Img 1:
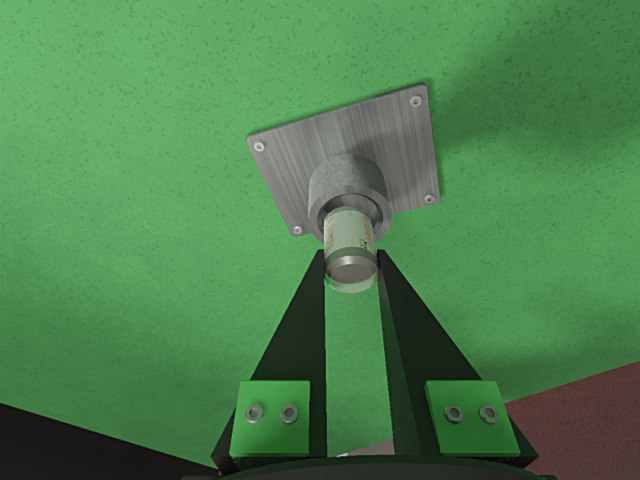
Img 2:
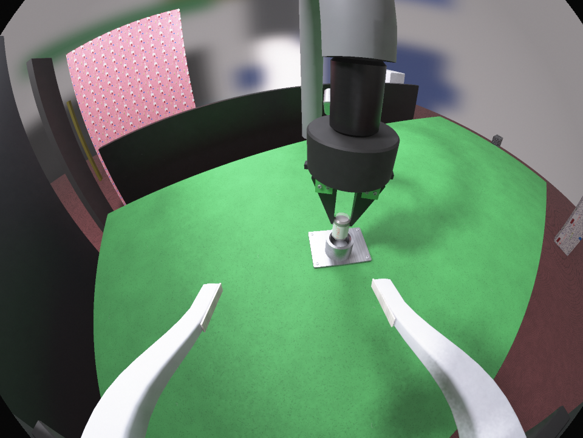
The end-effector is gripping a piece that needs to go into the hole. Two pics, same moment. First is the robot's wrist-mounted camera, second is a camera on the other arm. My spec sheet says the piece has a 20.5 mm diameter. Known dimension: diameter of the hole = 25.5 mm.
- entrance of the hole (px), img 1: (349, 220)
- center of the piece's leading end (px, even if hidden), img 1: (347, 221)
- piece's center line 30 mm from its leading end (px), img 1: (351, 272)
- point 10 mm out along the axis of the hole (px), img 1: (351, 235)
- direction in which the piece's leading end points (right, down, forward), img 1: [0.00, -0.67, 0.74]
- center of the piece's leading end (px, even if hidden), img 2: (339, 235)
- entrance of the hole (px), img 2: (340, 238)
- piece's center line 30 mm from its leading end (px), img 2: (342, 219)
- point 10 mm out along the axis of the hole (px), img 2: (341, 233)
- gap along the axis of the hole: 3 mm
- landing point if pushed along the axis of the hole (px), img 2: (339, 237)
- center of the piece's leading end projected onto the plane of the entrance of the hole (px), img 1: (346, 217)

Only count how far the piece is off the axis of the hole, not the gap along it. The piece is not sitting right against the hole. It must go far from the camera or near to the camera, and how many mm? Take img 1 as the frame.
Far from the camera, by 2 mm.

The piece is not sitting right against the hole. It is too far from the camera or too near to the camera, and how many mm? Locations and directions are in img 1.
Too near to the camera, by 2 mm.

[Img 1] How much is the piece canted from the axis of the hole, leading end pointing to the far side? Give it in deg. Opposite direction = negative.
0
